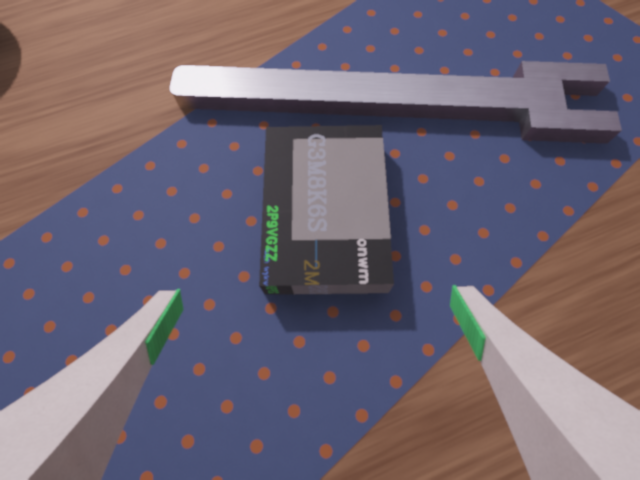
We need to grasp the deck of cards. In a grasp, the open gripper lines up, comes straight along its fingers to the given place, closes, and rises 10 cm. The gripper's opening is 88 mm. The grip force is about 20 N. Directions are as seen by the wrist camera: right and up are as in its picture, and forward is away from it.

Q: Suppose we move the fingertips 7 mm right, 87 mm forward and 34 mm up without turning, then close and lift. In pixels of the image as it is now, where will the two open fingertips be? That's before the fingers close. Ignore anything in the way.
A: (250, 212) and (413, 209)

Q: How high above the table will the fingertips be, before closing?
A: 8 mm

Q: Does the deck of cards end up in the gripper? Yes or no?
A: Yes
